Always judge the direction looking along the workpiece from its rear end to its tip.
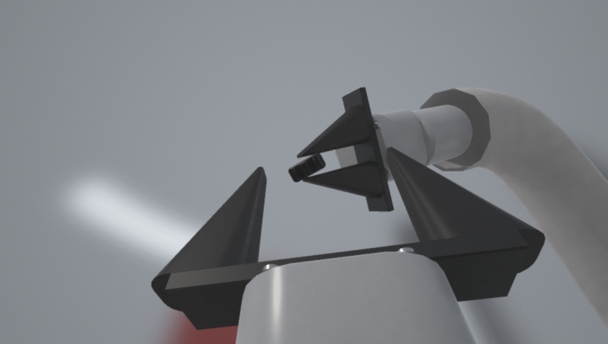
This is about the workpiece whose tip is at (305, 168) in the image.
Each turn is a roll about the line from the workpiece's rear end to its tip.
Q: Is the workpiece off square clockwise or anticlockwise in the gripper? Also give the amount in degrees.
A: 15° clockwise
